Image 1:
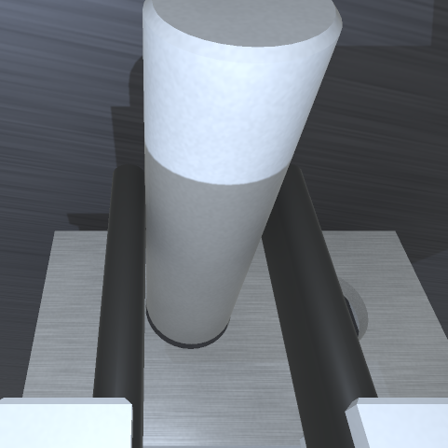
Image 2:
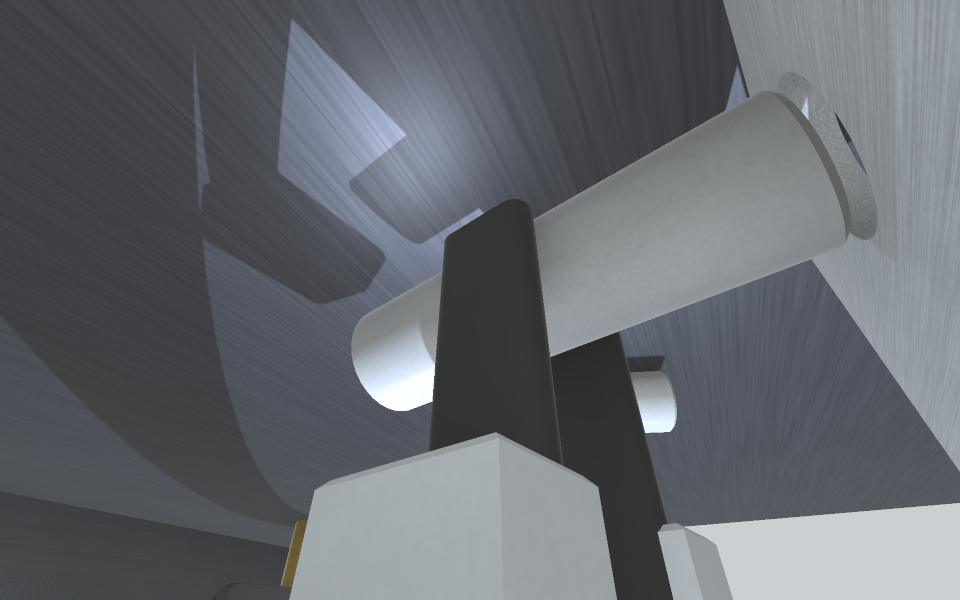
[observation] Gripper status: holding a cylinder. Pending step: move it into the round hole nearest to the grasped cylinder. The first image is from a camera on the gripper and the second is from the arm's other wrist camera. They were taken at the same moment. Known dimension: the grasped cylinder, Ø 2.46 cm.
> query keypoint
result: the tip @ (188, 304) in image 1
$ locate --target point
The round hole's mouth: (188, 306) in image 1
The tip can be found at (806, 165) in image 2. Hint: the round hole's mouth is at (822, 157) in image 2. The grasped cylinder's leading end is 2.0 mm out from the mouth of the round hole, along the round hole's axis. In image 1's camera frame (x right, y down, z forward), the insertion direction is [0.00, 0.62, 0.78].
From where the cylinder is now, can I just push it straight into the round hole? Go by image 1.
Yes. It's lined up and straight, so slide it straight in.
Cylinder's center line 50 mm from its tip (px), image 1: (208, 189)
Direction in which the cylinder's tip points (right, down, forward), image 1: [-0.01, 0.62, 0.78]
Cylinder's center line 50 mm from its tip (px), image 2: (512, 303)
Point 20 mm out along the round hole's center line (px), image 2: (676, 225)
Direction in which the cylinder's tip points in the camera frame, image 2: [0.79, -0.39, -0.47]
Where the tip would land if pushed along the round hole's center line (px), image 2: (823, 158)
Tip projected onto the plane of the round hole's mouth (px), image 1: (188, 307)
